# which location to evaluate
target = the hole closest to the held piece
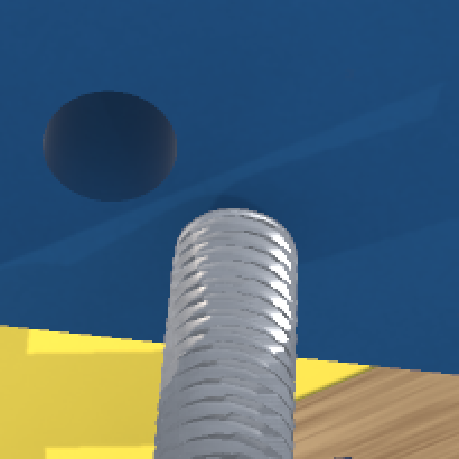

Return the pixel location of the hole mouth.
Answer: (110, 147)
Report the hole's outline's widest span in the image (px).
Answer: 134
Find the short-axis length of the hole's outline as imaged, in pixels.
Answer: 110
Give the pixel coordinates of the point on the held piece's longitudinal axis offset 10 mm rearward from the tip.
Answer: (230, 347)
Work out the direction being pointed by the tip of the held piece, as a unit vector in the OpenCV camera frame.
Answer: [0.05, -0.52, 0.85]
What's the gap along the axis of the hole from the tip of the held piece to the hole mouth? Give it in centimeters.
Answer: 0.21 cm
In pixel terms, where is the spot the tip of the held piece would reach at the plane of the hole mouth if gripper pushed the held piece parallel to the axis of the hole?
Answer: (235, 234)
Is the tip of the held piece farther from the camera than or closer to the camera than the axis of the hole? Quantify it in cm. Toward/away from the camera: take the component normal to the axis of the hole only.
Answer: 0.81 cm farther
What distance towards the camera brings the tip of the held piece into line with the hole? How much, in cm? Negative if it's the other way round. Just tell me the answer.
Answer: 0.81
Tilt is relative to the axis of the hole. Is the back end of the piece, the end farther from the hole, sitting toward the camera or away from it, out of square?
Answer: Away from it
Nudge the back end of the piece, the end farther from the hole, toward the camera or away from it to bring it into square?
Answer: Toward the camera
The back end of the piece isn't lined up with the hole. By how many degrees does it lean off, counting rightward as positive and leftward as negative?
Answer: -3°
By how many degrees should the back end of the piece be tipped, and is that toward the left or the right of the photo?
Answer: 3°, toward the right.
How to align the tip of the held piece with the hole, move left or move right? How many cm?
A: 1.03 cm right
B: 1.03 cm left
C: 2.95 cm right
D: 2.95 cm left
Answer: B
